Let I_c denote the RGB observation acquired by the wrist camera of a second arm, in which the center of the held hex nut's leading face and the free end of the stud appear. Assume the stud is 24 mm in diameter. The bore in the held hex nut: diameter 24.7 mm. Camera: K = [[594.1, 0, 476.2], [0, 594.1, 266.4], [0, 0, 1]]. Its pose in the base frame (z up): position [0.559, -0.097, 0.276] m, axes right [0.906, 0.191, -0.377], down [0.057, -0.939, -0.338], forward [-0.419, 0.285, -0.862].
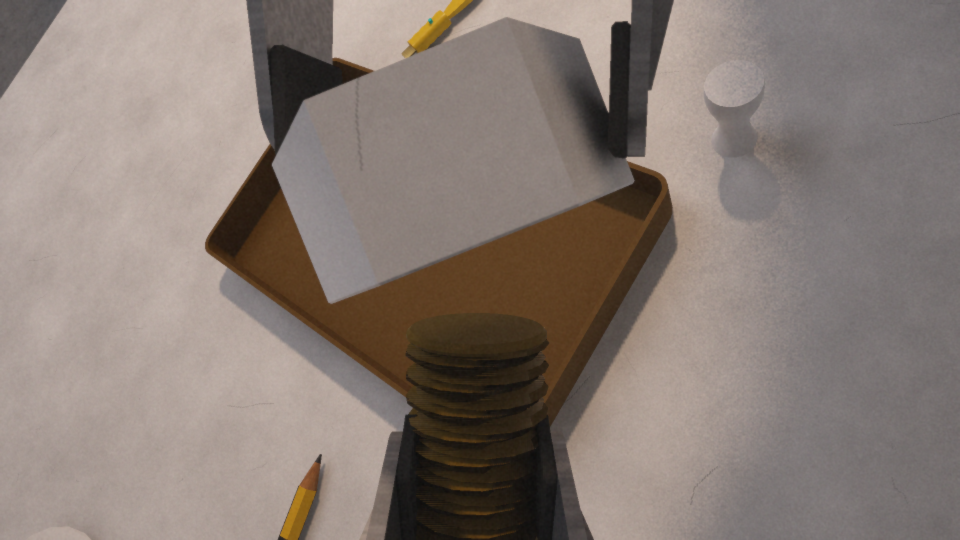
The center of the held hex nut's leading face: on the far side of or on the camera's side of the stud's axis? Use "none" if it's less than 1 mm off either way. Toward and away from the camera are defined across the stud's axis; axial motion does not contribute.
Camera's side
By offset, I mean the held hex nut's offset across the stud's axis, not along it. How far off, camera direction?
15.5 mm too close to the camera.
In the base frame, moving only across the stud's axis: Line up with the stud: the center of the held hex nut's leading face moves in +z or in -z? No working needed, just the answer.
-z
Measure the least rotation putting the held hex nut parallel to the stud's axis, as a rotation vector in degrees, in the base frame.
[-5, 10, -20]
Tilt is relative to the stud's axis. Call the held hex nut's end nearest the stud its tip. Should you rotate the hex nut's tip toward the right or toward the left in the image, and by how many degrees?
Toward the left, 22°
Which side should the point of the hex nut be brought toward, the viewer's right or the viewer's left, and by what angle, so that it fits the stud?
The viewer's left, 22°
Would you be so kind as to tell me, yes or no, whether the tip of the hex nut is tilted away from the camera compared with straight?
No
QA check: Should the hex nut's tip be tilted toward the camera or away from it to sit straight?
The tip should be tilted 5° away from the camera.
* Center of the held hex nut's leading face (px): [480, 244]
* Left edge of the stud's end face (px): [410, 326]
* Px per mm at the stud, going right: 6.1
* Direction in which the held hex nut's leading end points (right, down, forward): [0.37, 0.93, 0.04]
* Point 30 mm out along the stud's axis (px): [476, 140]
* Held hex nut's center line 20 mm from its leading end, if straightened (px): [481, 91]
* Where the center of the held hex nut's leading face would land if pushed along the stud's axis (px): [480, 353]
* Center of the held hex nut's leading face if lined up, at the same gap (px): [476, 234]
